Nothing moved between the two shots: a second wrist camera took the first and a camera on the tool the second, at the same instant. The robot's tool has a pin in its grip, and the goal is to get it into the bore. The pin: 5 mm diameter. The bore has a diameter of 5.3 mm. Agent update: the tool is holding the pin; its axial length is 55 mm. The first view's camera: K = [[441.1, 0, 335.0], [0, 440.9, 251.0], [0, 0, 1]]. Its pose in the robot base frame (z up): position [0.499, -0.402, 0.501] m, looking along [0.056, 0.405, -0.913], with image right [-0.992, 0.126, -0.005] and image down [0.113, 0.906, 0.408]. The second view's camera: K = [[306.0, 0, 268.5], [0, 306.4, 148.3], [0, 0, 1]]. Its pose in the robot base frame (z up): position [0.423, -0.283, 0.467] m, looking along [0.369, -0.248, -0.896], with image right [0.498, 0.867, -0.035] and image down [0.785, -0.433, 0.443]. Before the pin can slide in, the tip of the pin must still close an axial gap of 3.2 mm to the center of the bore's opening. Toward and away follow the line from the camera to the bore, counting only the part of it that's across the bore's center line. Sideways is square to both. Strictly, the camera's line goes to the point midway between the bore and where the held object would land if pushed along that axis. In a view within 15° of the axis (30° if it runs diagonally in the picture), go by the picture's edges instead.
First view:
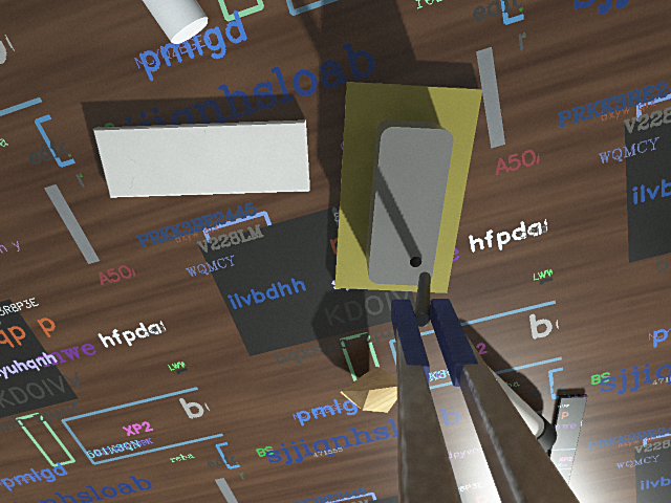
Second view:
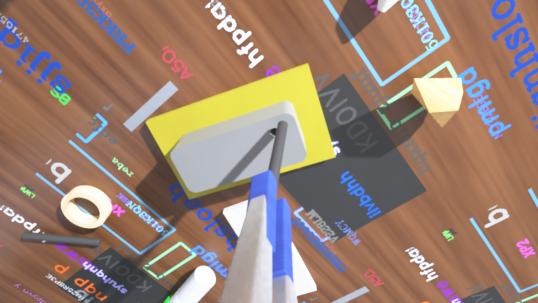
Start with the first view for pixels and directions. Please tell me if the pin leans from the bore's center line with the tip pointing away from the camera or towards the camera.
away
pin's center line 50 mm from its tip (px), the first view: (421, 315)

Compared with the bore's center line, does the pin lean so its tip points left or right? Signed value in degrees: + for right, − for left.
6
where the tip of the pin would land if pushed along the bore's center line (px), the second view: (282, 121)
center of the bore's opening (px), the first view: (415, 261)
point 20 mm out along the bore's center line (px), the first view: (423, 283)
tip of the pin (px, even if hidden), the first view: (424, 277)
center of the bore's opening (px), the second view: (274, 132)
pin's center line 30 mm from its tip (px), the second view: (274, 168)
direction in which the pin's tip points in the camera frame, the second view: [0.15, -0.67, 0.73]

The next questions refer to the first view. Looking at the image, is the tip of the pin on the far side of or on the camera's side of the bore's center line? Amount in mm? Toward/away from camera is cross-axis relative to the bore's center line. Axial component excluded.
far side, 6.9 mm

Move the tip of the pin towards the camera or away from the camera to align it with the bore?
towards
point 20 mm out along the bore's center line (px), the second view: (274, 150)
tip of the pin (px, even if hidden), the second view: (282, 124)
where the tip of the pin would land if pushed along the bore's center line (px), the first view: (423, 273)
